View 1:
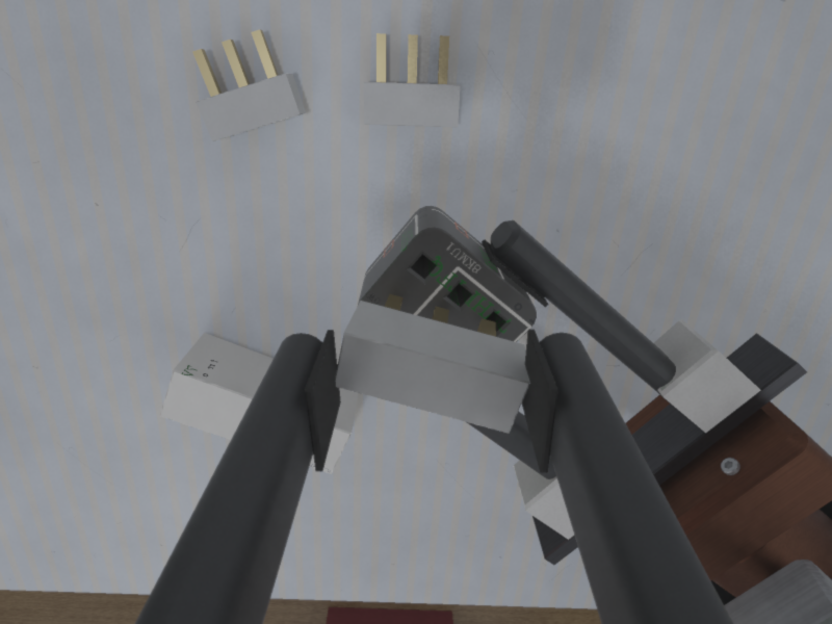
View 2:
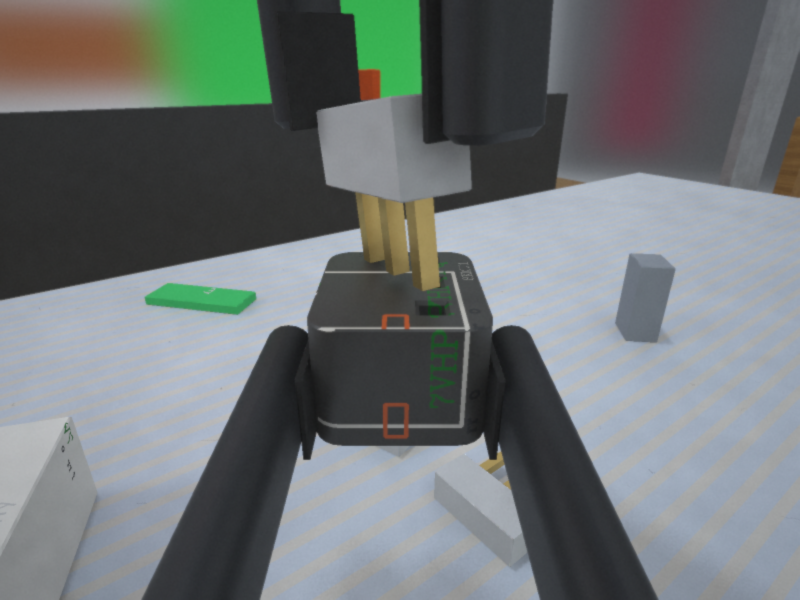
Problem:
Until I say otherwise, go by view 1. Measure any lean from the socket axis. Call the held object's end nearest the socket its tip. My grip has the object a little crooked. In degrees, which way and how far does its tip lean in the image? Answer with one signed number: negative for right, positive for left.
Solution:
-7°

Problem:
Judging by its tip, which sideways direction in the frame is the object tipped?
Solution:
Right

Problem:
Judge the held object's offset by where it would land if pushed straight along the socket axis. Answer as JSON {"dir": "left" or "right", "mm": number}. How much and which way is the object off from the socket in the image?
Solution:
{"dir": "left", "mm": 5.6}

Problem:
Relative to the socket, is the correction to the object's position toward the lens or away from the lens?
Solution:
Toward the lens

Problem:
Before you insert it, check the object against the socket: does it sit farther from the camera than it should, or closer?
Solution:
Farther

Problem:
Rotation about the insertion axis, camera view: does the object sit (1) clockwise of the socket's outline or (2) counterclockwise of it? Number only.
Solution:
2

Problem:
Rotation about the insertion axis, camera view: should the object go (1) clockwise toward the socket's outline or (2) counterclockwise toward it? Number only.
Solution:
1

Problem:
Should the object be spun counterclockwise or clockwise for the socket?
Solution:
Clockwise

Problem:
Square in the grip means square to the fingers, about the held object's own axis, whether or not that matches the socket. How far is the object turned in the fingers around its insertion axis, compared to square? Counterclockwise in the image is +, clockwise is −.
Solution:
-14°
